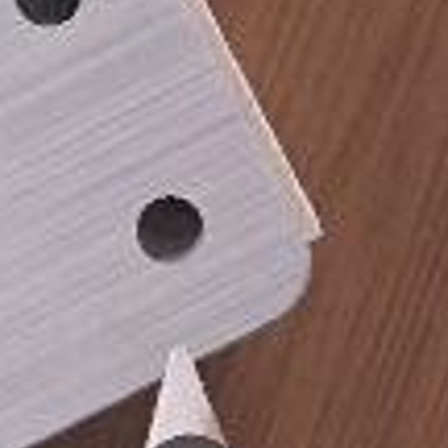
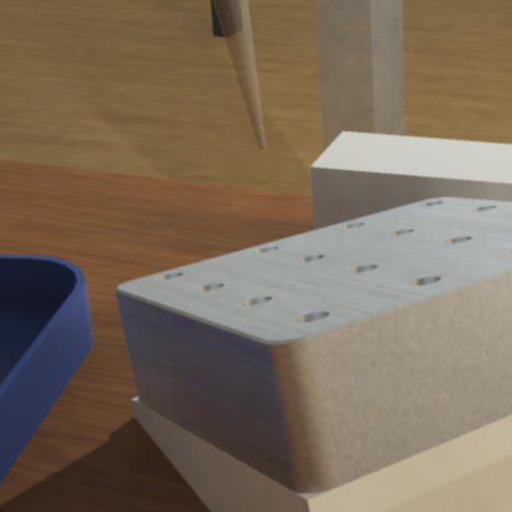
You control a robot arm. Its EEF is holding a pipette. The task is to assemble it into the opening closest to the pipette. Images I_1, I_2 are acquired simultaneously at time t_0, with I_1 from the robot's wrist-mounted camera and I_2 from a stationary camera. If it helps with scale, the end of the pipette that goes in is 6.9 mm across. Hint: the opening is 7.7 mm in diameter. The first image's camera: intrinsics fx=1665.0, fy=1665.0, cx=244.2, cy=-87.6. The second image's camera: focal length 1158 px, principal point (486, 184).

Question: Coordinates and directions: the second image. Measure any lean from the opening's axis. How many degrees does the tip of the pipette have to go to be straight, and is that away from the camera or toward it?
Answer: 3°, toward the camera
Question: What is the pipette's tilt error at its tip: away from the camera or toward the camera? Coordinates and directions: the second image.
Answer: The tip is off by 3° away from the camera.
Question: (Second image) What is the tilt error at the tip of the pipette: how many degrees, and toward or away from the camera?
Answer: 3° away from the camera
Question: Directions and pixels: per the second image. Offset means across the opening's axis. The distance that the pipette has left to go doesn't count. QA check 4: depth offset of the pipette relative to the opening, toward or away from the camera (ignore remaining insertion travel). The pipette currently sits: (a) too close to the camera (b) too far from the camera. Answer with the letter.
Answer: a
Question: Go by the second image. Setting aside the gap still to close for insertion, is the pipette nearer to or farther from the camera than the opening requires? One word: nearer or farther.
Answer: nearer
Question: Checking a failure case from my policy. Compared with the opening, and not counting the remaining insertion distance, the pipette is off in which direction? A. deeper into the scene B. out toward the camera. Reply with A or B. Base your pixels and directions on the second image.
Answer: B
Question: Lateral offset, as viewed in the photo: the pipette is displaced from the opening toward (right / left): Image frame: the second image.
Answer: Left
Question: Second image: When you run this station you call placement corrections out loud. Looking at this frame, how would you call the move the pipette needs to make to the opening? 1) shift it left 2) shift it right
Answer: 2
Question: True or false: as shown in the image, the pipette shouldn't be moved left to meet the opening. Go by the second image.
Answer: True
